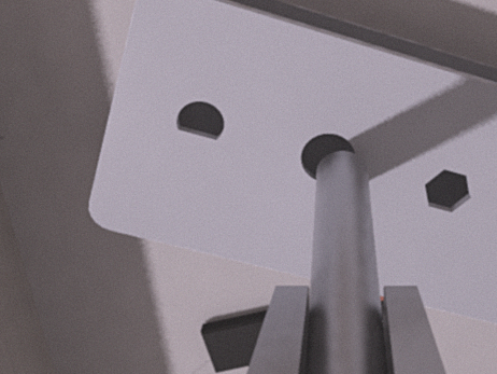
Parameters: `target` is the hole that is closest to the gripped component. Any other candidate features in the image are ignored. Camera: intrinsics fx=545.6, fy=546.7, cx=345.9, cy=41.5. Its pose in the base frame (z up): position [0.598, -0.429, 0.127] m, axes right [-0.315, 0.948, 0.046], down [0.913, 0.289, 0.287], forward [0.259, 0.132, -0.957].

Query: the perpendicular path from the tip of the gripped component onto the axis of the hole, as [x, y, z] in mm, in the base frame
[-1.7, -3.9, 0.0]

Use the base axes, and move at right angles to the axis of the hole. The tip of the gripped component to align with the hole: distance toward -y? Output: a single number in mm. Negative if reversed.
4

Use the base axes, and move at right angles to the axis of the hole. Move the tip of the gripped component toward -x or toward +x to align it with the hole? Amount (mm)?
-x, 2 mm

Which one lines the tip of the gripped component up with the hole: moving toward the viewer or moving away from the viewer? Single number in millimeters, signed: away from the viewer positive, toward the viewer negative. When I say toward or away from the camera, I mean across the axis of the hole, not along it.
-3

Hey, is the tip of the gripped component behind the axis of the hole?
Yes

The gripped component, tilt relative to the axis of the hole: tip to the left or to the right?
Right

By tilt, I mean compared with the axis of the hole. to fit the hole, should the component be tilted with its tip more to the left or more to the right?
left

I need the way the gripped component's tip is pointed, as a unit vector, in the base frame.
[-0.06, 0.01, -1.00]

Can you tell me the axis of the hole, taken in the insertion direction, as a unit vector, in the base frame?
[0.00, 0.00, -1.00]

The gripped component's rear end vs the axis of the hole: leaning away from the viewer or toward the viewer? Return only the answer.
Away

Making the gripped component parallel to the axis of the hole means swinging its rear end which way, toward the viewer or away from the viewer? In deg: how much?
Toward, 3 degrees
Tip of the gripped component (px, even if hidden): (342, 170)
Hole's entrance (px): (328, 158)
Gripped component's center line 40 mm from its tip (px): (345, 312)
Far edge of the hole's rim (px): (329, 182)
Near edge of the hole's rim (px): (326, 133)
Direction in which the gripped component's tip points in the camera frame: [-0.02, -0.34, 0.94]
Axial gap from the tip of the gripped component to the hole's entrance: 0 mm
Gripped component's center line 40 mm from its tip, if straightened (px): (351, 300)
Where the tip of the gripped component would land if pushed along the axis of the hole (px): (342, 169)
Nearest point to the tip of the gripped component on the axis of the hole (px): (328, 159)
